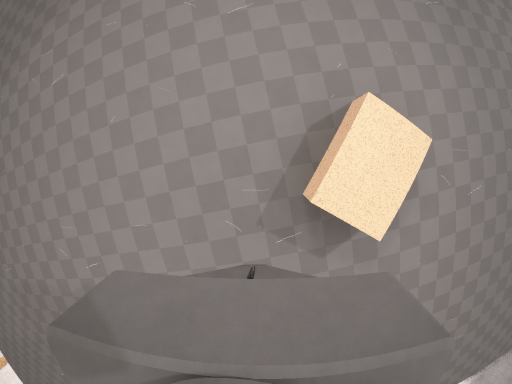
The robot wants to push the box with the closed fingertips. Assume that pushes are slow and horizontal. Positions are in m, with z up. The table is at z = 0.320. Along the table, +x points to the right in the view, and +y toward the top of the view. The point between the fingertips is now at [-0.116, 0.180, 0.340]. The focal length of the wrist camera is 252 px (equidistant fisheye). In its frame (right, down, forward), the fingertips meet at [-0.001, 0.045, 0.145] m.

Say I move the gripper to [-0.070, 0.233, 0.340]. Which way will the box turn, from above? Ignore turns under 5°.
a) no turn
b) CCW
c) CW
c

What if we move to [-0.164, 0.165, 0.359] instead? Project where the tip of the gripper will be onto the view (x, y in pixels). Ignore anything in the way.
[170, 300]

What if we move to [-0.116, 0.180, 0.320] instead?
[256, 255]

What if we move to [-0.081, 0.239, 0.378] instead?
[337, 172]

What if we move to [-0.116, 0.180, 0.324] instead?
[255, 257]
